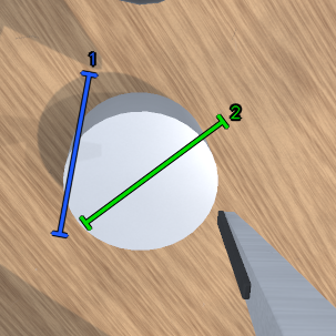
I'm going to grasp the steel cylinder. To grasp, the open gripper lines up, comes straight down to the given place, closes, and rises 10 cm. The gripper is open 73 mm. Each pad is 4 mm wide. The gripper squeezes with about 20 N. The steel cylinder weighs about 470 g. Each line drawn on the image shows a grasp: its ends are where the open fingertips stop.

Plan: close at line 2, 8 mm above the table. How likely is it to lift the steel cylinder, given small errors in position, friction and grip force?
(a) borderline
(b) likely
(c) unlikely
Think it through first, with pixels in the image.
Open fingertips: (85, 223) and (222, 121)
Way in: clear.
The fingers overlap it by 15 mm from their tips.
Width at the pads: 57 mm
Once gripped, the pads press on it about 10° from head-on.
Weight: about 470 g
Center of mass: (139, 170), 6 mm horizontally from the middle of where it's gripped
The pads can hold that.
Answer: b
